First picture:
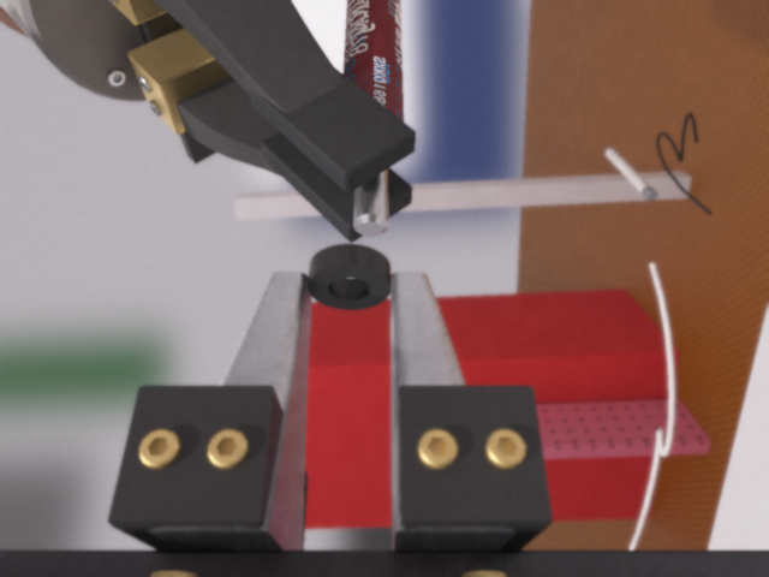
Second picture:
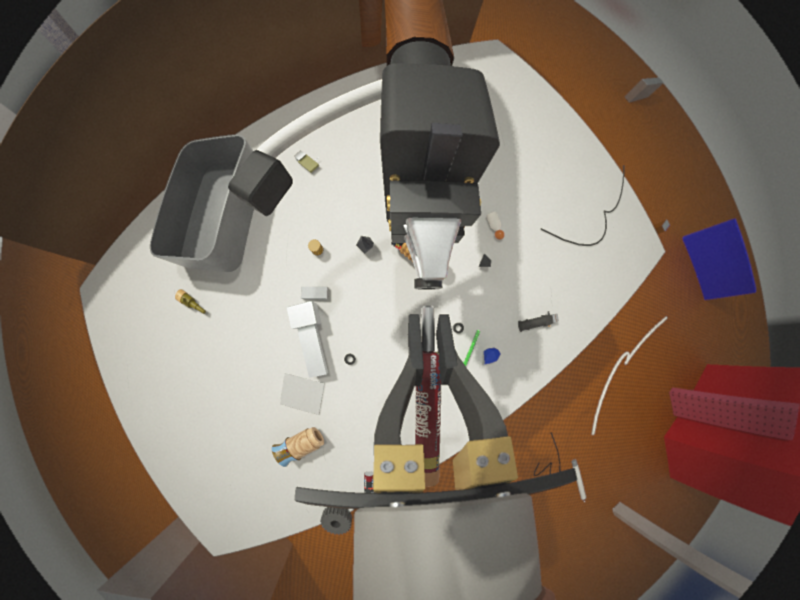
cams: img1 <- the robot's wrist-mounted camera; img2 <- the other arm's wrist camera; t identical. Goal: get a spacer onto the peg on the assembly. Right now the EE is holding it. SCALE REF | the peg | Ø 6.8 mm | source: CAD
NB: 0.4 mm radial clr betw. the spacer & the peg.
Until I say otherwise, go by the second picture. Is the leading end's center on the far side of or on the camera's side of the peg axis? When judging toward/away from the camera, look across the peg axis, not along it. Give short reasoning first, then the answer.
The second picture: leading end at [428, 288], peg at [428, 305]
The first picture: leading end at [350, 266], peg at [370, 229]
Let g be the gap along the axis, d the offset away from the second picture's camera, and s the offset to the right in the second picture
s ≈ 0.3 mm
In the second picture it looks 8.8 mm out along the axis: 1.0 g - 0.05 d = 8.8
In the first picture it looks -3.6 mm across the axis (right is positive): 1.0 d - 0.09 s = -3.6
Solving: g = 8.6 mm, d = -3.6 mm
=> camera's side
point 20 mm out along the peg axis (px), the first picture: [369, 321]
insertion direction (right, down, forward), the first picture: [0.00, -0.84, 0.54]
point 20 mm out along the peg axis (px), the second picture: [427, 268]
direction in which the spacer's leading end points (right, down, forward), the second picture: [0.01, 1.00, -0.08]
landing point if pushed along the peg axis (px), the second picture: [428, 305]
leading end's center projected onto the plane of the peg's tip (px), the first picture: [351, 229]
